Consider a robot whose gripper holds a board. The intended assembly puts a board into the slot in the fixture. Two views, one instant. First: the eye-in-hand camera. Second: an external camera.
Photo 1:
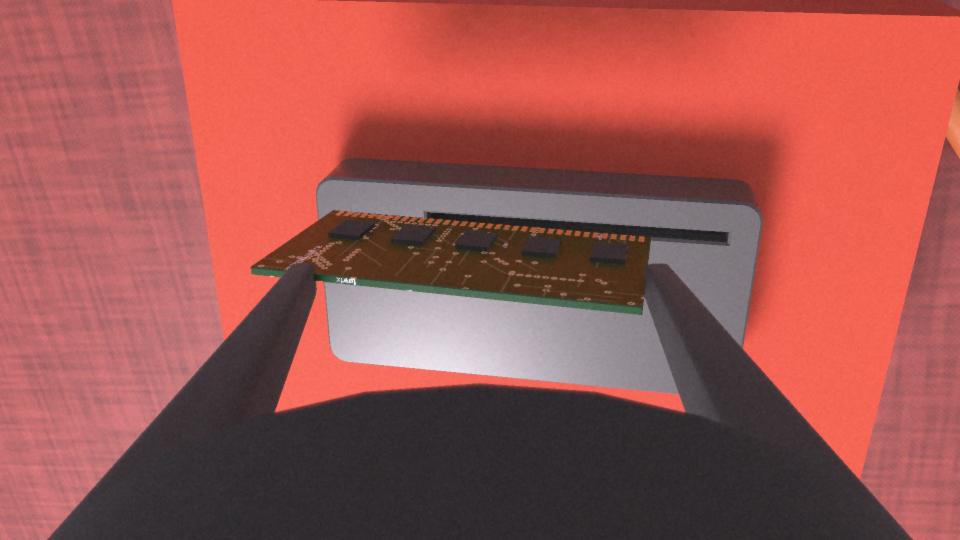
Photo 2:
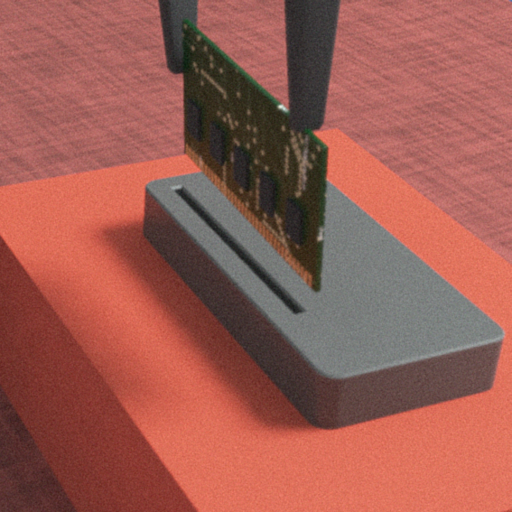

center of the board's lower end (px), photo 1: (485, 226)
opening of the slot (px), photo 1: (573, 227)
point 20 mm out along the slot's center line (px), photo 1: (566, 261)
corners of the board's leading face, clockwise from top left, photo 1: (339, 210), (643, 236), (643, 243), (339, 216)
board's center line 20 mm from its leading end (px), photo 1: (465, 253)
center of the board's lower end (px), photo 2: (247, 217)
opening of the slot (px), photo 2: (233, 244)
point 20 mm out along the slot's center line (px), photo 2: (239, 182)
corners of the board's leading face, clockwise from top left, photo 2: (186, 155), (191, 154), (317, 288), (311, 290)
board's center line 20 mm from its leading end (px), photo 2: (248, 152)
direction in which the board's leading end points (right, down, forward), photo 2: [0.06, 0.78, 0.62]
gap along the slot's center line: 20.1 mm
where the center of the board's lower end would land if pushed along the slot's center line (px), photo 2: (241, 281)
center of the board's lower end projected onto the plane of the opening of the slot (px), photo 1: (499, 195)
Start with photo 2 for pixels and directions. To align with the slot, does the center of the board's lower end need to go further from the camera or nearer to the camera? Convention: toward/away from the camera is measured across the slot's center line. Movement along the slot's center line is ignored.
further
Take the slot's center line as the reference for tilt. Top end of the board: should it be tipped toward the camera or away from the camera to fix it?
away
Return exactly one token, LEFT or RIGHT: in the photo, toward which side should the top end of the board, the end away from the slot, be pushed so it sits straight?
RIGHT
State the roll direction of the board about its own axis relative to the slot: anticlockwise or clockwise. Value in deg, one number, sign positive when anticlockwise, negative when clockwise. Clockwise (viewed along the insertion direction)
0
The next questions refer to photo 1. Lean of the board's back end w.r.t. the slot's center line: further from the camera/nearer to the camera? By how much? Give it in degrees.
nearer, 5 deg
